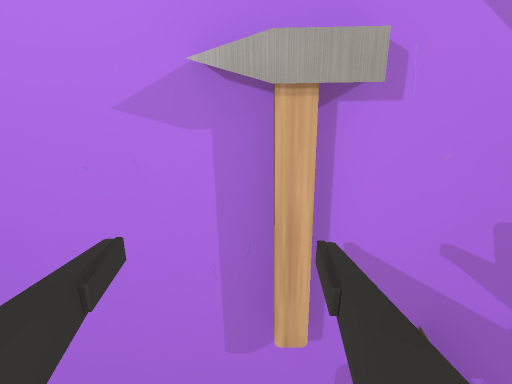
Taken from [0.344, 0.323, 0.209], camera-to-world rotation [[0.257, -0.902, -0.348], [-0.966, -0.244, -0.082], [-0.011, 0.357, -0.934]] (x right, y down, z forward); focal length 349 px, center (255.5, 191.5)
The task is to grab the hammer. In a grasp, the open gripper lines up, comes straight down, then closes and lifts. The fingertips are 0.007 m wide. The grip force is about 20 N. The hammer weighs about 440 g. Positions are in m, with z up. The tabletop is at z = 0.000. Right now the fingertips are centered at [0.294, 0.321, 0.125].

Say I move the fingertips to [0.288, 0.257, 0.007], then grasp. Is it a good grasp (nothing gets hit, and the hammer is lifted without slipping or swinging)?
No.
